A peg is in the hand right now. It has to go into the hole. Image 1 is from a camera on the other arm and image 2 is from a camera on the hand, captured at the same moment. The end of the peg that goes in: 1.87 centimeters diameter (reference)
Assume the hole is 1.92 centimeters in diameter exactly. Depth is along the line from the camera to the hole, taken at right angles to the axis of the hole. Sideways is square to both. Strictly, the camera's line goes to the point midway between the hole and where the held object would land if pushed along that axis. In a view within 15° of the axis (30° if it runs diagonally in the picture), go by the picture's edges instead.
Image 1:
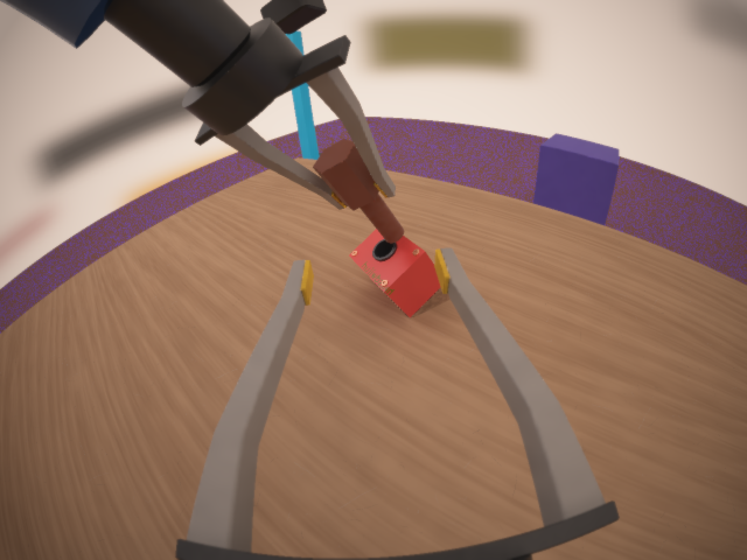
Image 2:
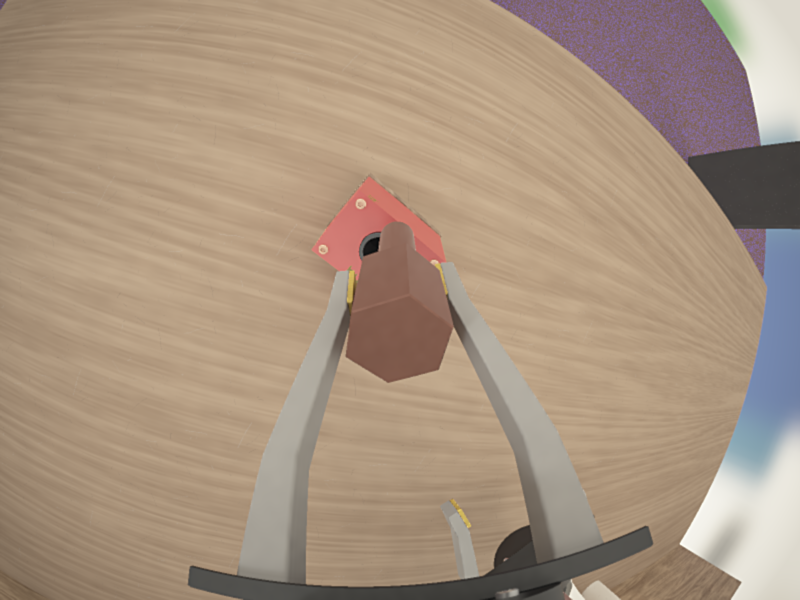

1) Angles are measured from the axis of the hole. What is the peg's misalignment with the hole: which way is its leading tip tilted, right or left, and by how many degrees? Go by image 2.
Left, 2 degrees
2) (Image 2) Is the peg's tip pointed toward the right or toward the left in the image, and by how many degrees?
Toward the left, 2°
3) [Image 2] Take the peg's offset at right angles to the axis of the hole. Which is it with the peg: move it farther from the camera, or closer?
Move it farther from the camera, 12.4 mm.
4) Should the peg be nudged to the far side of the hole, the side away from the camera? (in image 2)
Yes
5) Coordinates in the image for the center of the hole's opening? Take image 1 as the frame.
(383, 248)
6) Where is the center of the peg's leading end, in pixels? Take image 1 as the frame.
(394, 234)
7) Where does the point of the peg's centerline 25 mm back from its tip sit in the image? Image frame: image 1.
(380, 216)
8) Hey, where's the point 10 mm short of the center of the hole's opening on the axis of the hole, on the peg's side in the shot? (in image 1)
(377, 241)
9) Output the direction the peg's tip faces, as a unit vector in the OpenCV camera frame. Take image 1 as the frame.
[0.48, 0.49, 0.73]
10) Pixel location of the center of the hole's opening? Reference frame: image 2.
(379, 252)
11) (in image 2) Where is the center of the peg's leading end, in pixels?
(397, 237)
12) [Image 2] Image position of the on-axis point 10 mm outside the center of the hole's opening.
(377, 259)
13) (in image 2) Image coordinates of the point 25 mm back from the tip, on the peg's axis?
(397, 255)
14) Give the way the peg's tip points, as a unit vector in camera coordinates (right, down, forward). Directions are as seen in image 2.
[-0.01, -0.50, 0.87]
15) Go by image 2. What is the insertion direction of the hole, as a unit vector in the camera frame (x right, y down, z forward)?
[0.02, -0.48, 0.88]
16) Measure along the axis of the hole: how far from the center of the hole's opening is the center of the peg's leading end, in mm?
3.9 mm
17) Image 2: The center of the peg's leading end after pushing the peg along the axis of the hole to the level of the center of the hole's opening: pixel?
(397, 235)
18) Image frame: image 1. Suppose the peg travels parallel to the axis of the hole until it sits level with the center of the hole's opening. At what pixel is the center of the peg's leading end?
(396, 237)
